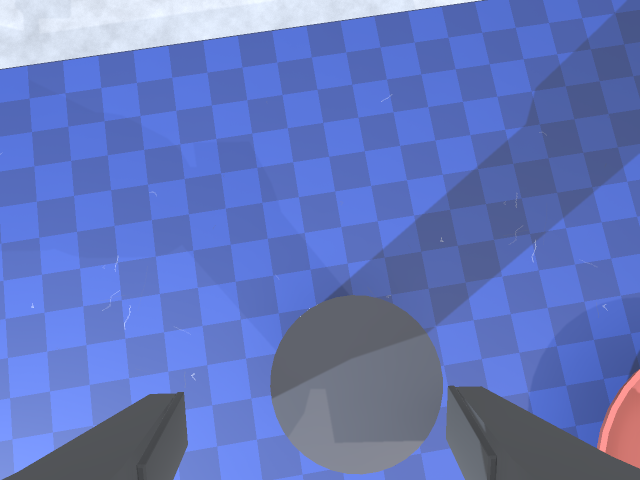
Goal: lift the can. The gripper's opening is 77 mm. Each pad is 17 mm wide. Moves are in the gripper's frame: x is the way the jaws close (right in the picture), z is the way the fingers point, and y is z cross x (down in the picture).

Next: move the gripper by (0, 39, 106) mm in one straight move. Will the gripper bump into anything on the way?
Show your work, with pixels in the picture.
Path of the gripper's tip: (316, 415) to (316, 370)
Height above the table: 137 mm to 24 mm
After 6 mm, a finger hits the can at (442, 387).
Answer: Yes

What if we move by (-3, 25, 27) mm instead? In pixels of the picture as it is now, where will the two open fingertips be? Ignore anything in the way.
(203, 438) and (415, 433)
